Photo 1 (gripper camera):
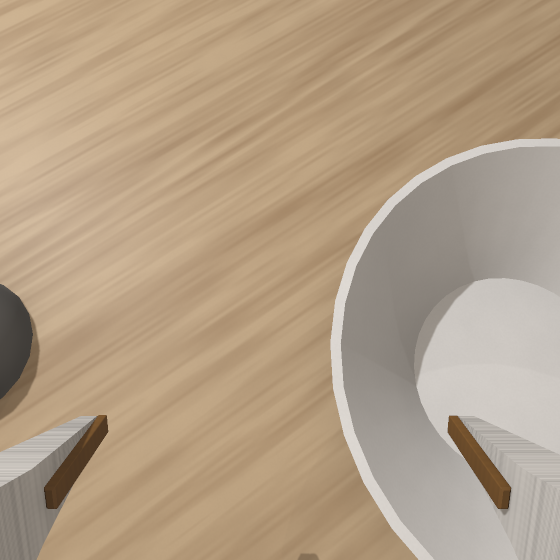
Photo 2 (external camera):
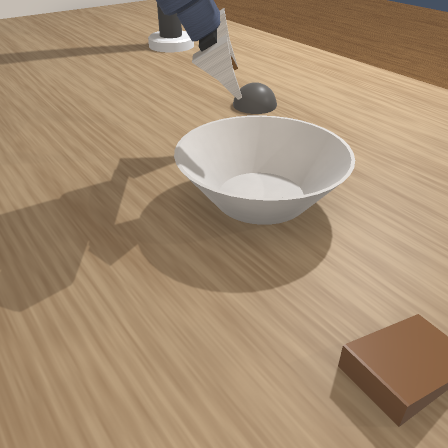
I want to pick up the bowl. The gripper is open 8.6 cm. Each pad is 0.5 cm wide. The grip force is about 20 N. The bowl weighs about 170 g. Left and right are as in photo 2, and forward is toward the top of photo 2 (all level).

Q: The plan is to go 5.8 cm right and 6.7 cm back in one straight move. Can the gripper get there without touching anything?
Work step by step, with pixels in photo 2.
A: Path of the gripper's tip: (238, 82) to (299, 106)
Height above the table: 8.3 cm to 8.3 cm
Nothing is in the way.
Answer: Yes
